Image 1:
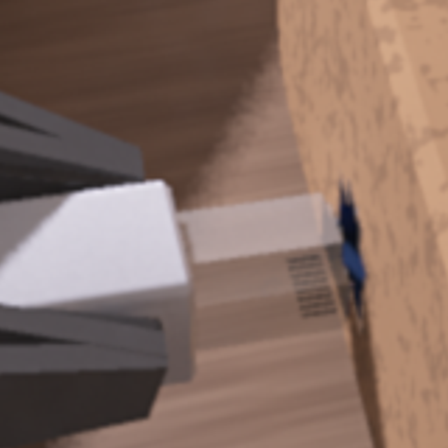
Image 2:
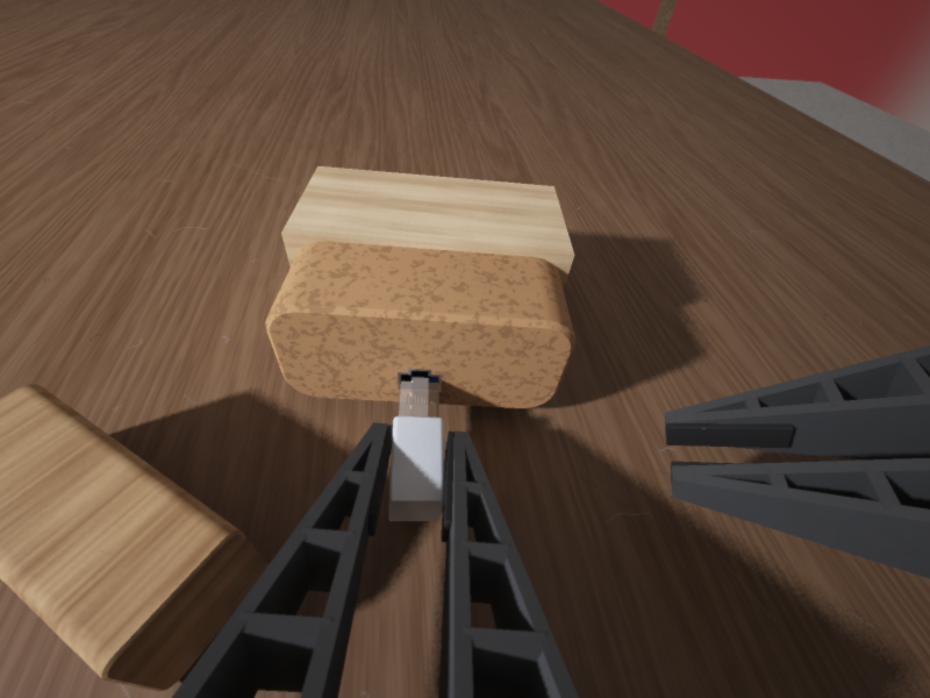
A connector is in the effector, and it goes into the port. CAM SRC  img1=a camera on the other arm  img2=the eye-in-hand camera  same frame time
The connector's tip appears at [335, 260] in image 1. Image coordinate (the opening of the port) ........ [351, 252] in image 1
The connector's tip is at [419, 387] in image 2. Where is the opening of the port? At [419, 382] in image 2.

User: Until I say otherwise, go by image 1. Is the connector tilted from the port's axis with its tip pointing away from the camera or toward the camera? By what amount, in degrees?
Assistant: away, 1 degree
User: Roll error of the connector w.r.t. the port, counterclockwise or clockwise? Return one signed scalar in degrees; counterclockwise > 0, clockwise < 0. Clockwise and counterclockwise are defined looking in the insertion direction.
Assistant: -3
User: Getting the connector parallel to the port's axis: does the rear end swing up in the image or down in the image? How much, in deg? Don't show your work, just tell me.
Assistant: up, 3 degrees
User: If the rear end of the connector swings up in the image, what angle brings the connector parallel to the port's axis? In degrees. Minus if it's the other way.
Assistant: 3
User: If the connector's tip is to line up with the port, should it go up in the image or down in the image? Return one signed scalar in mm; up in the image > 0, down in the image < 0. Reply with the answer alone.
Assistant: 1
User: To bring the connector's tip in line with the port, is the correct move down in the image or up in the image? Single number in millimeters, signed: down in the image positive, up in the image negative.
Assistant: -1
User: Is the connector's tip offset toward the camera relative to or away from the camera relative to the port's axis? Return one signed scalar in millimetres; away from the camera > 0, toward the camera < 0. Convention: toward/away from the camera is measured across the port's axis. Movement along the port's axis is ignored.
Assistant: 1
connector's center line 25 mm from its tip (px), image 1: [78, 298]
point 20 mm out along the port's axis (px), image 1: [144, 271]
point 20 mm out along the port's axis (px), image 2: [414, 437]
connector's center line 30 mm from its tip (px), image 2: [416, 478]
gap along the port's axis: 1 mm
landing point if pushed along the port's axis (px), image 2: [419, 384]
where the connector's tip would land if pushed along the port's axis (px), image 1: [350, 258]
